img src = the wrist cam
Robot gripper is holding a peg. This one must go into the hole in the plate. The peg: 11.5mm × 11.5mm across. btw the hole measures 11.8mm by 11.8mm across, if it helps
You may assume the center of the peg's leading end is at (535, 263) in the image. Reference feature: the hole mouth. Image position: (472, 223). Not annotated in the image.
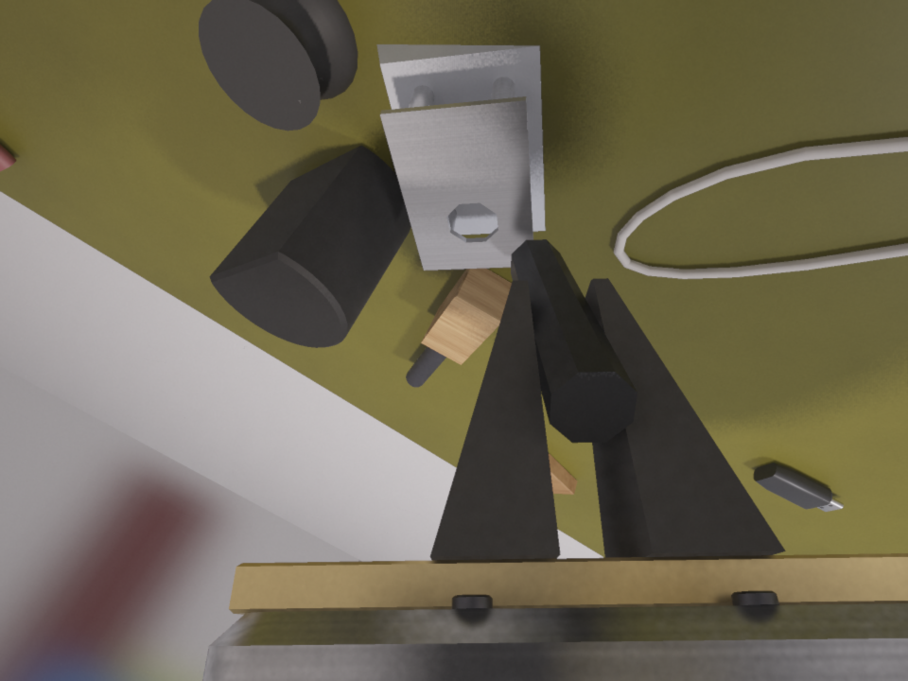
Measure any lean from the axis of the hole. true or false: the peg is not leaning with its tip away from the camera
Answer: false

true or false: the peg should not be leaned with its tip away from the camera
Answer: true

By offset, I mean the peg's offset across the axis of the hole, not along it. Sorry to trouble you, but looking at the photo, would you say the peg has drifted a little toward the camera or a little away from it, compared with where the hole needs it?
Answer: away

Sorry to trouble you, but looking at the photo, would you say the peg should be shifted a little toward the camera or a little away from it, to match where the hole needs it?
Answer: toward

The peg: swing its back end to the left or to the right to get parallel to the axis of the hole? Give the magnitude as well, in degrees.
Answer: 6° left

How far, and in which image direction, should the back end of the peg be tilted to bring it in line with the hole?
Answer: 6° to the left

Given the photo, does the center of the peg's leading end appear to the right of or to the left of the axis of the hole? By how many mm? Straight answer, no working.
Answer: 15.4 mm right

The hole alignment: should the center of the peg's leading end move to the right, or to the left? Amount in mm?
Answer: 15.4 mm left

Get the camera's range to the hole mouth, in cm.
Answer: 13.0 cm

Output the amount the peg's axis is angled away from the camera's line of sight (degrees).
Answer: 20

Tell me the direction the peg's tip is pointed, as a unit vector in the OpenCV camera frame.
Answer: [0.01, -0.45, 0.89]

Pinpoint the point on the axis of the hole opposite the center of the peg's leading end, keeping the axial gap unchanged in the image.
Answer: (470, 240)

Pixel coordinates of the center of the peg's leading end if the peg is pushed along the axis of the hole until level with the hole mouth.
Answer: (535, 246)
